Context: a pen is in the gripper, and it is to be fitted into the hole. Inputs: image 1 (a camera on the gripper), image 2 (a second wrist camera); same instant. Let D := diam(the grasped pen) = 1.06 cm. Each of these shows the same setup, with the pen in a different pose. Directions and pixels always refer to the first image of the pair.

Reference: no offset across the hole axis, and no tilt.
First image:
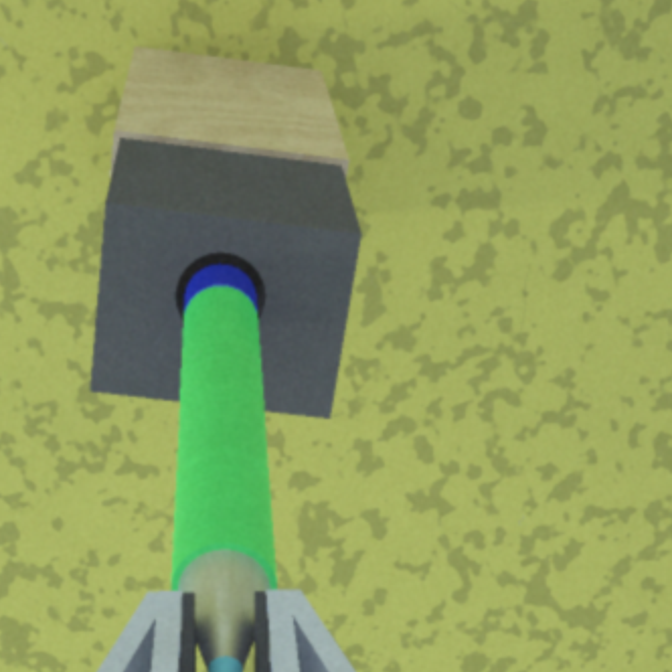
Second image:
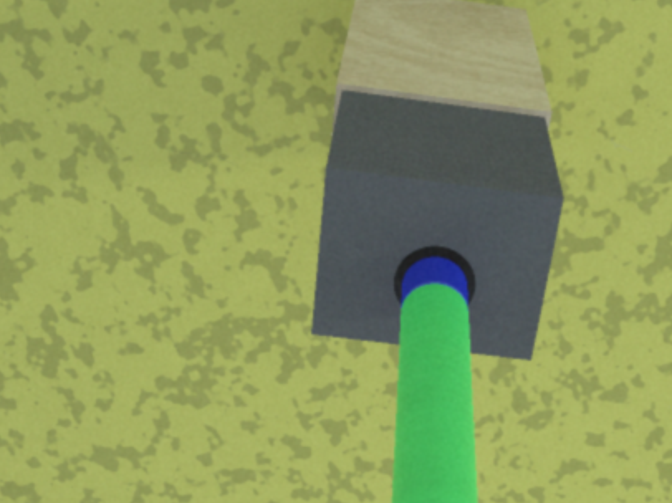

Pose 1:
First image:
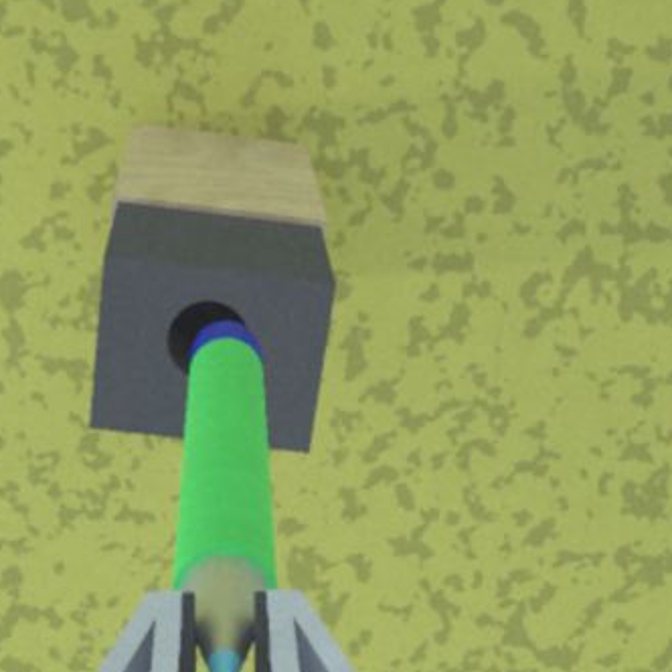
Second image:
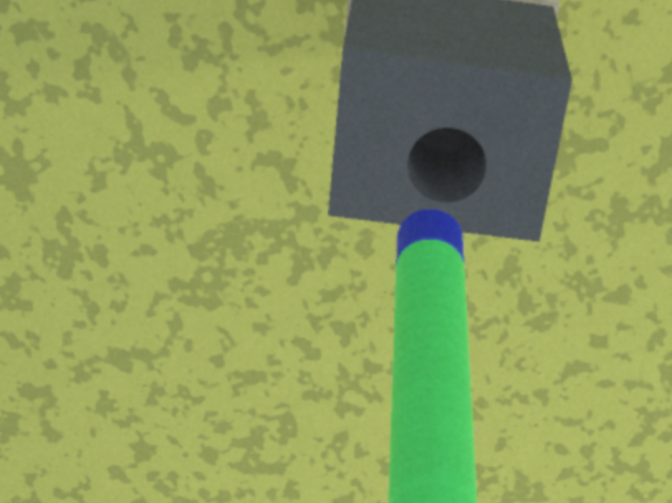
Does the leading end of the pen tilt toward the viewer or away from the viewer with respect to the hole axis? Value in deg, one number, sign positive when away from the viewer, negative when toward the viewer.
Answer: 2
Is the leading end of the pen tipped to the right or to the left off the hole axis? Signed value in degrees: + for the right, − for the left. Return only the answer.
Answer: 0
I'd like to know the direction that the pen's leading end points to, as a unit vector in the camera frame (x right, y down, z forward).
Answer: [0.00, -0.44, 0.90]

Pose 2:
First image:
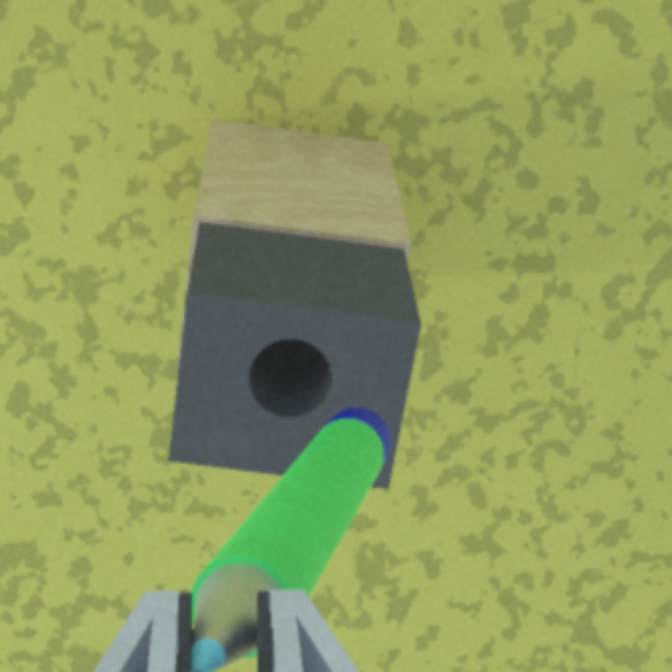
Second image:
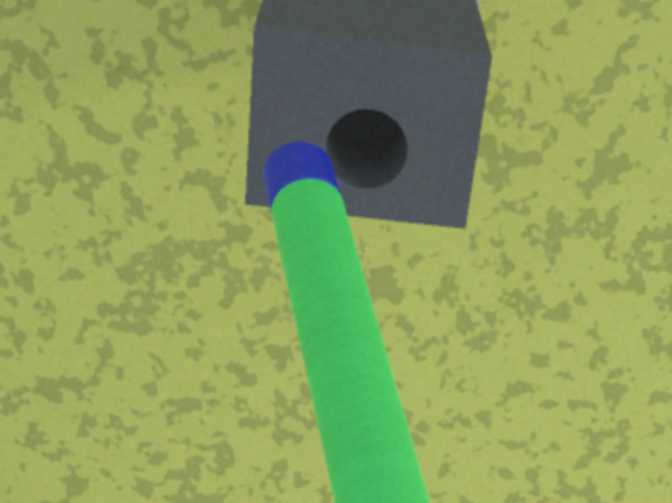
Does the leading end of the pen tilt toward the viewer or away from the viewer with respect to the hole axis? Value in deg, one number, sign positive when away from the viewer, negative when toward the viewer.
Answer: 14
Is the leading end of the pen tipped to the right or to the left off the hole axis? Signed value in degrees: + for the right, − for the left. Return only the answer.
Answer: 9
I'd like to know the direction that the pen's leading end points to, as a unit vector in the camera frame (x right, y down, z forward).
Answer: [0.21, -0.31, 0.93]

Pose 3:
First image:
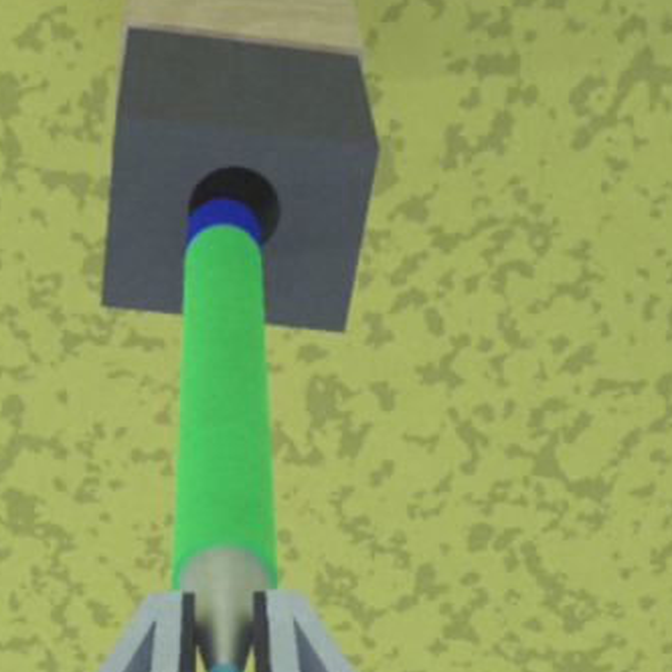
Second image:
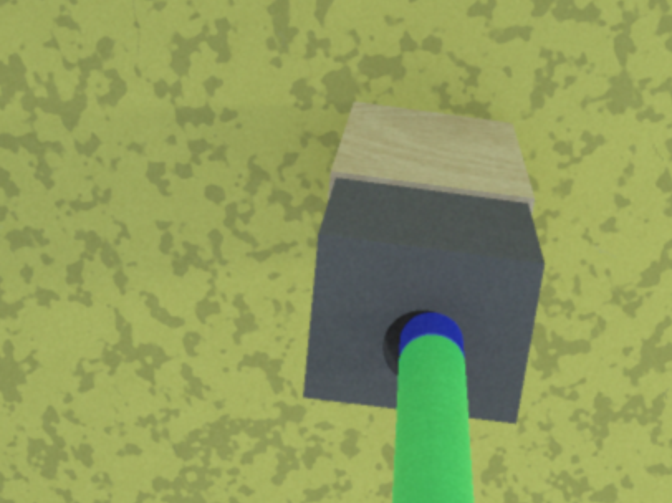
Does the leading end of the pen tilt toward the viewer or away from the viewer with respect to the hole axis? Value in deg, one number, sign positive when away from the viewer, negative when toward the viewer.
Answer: 2
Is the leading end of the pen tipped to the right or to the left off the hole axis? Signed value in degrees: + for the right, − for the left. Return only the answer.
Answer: 0
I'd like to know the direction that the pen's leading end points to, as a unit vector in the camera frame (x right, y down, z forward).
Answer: [0.00, -0.60, 0.80]
